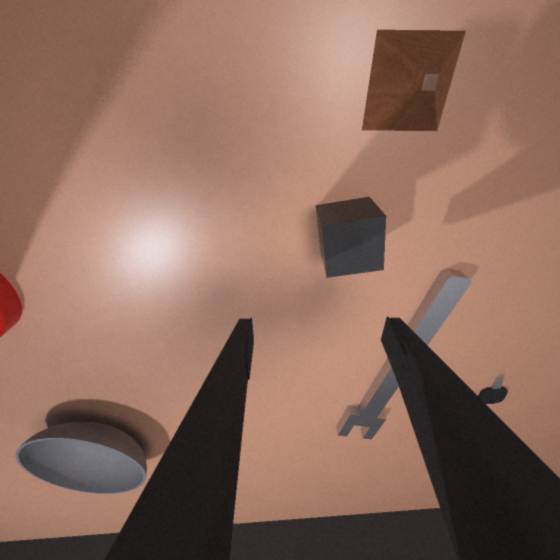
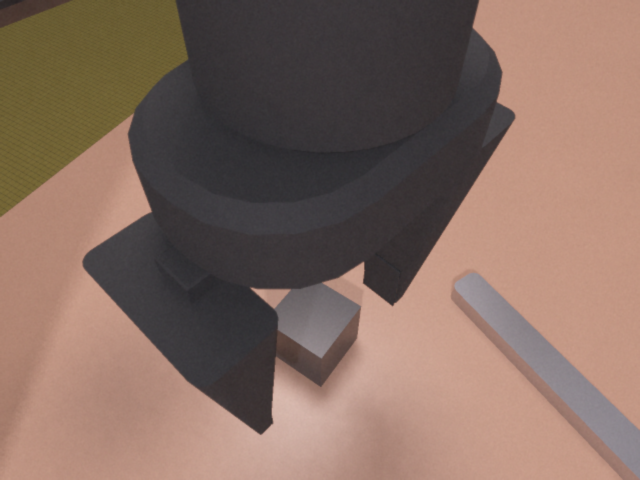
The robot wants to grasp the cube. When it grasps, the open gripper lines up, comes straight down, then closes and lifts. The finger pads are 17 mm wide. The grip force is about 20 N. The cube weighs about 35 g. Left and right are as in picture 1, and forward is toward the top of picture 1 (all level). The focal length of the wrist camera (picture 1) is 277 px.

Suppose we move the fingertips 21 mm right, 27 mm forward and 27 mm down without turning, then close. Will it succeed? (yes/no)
no

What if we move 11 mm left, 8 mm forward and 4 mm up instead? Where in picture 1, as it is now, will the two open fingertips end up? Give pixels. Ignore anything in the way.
(228, 322) and (365, 321)

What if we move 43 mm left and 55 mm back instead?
(189, 392) and (295, 392)

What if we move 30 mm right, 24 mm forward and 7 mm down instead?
(313, 283) and (451, 282)

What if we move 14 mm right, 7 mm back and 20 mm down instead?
(280, 315) and (393, 314)
